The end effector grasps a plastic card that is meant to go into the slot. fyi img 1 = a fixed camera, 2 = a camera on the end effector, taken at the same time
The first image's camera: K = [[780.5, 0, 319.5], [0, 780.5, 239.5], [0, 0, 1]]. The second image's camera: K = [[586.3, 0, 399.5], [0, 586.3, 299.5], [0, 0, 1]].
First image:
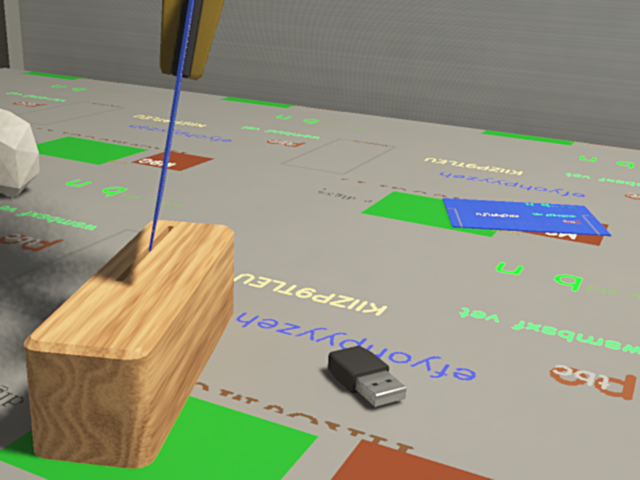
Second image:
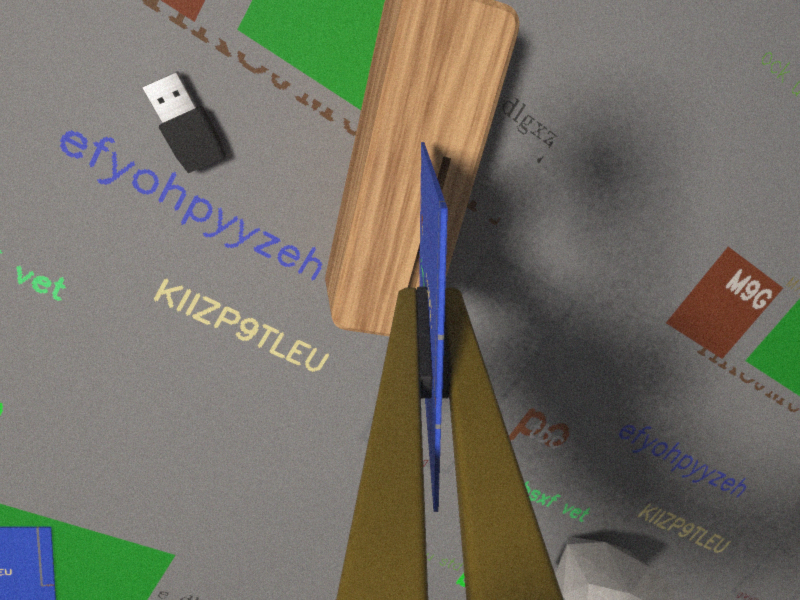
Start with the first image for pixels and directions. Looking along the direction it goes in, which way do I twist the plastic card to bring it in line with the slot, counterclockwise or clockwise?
Twist it 14° clockwise.

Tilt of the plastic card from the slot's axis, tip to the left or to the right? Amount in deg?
10° left

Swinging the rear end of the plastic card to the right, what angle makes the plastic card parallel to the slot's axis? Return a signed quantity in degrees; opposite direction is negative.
-10

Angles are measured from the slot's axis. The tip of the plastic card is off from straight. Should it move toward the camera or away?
toward

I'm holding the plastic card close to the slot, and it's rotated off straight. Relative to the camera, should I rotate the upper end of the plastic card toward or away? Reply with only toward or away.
away

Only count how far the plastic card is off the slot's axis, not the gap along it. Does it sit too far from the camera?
No.

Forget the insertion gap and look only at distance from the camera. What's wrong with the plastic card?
Too close to the camera.
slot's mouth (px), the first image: [147, 251]
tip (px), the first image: [156, 219]
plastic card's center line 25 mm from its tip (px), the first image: [168, 149]
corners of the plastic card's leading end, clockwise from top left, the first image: [160, 194], [163, 194], [151, 250], [148, 249]
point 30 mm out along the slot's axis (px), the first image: [144, 167]
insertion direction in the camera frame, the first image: [-0.04, 0.94, 0.34]
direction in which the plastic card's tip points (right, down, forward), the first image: [-0.22, 0.91, 0.35]
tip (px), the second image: [421, 235]
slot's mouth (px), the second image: [423, 242]
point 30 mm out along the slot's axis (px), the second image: [447, 276]
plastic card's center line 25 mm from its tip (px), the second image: [424, 261]
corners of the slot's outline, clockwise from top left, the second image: [443, 156], [451, 158], [406, 320], [398, 319]
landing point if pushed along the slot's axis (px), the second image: [412, 222]
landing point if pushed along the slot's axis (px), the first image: [157, 258]
